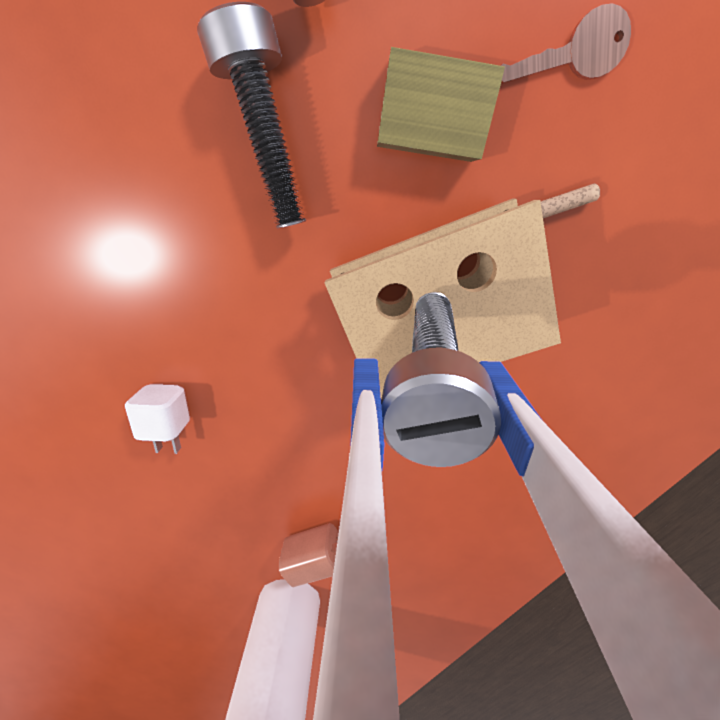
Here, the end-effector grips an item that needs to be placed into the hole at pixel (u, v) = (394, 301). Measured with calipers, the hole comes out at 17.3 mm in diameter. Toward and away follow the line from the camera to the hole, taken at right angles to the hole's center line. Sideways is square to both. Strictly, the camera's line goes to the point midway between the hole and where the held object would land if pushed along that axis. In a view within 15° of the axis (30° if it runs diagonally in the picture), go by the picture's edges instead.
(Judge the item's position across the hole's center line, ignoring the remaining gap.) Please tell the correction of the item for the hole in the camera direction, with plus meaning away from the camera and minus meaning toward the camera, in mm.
-7.9 mm

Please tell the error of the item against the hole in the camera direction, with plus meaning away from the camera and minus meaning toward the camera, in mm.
+7.9 mm

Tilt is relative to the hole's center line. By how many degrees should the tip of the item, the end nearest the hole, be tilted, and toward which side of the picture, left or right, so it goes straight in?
10° to the left

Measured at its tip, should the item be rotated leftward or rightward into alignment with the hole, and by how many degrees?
Leftward, 10°

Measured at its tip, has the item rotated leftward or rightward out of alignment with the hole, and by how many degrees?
Rightward, 10°

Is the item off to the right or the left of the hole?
It's off to the right.

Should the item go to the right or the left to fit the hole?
It should go to the left.

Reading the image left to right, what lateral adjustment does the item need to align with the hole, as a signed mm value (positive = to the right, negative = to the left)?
-14.5 mm
